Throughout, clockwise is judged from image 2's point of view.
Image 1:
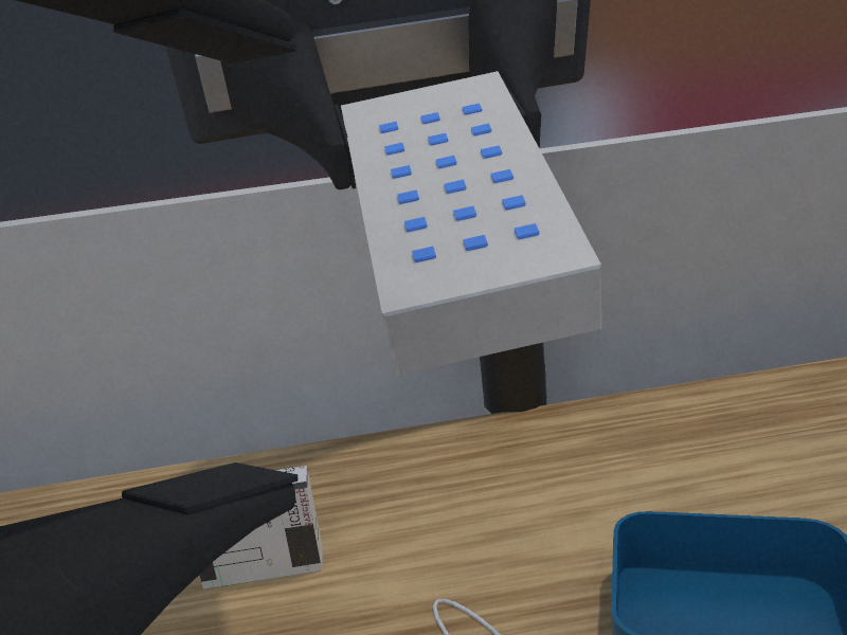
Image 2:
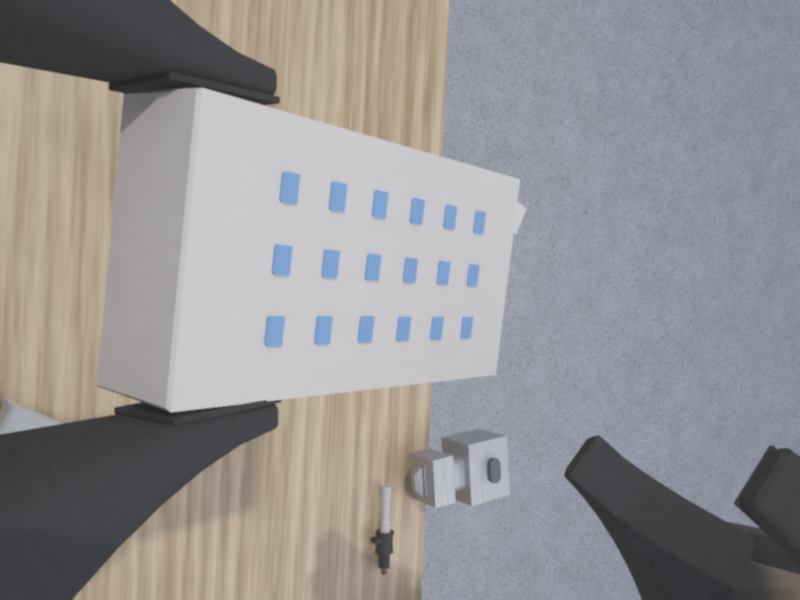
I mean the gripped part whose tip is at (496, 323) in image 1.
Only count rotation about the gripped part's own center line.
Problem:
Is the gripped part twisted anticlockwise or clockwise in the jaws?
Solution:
Clockwise
